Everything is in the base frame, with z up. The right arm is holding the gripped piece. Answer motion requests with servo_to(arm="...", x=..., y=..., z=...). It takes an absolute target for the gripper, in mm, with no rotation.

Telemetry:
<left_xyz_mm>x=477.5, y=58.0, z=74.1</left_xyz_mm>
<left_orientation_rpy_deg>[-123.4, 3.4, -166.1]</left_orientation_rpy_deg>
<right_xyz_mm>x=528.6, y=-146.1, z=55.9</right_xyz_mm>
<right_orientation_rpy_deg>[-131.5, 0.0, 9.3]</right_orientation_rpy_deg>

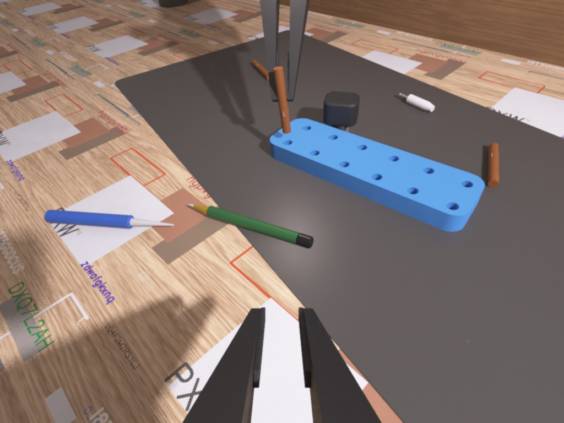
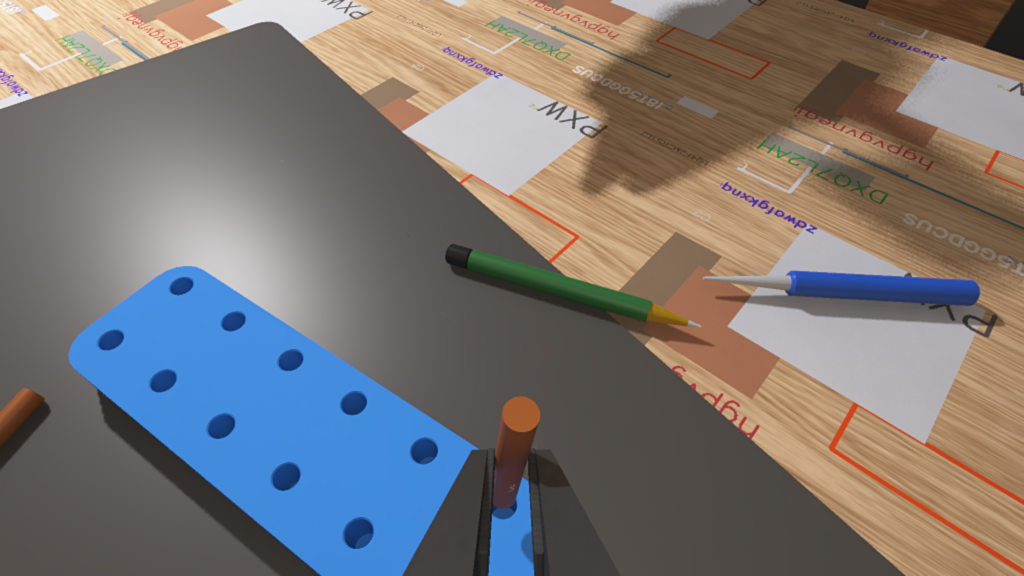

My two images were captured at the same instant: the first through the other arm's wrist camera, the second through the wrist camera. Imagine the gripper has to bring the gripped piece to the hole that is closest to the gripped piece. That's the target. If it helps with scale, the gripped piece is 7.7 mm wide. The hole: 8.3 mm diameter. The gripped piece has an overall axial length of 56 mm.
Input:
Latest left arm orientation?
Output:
[-123.4, 3.4, -166.1]
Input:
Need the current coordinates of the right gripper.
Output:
x=528.6, y=-146.1, z=55.9
